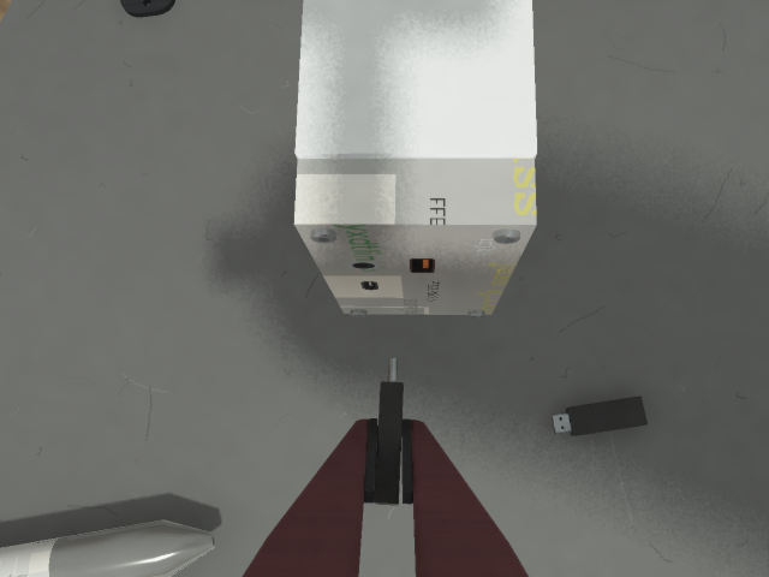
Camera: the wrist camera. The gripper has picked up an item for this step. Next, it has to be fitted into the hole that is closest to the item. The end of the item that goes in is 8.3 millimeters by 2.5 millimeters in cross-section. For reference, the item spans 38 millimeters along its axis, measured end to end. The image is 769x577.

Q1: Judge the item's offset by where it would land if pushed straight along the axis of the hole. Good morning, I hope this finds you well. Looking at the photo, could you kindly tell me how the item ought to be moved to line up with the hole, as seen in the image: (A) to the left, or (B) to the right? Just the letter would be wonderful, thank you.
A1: A
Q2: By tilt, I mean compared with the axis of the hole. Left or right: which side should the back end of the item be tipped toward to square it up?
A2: Right
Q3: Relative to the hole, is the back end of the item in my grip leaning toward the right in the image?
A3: No
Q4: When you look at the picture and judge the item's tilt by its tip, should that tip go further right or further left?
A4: The tip should go further left.
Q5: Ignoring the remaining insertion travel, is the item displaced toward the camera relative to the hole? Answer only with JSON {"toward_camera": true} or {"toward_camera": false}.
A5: {"toward_camera": true}
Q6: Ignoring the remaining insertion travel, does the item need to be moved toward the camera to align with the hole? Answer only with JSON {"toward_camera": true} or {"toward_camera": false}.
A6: {"toward_camera": false}
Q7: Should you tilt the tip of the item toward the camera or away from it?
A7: toward
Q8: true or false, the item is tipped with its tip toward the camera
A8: false
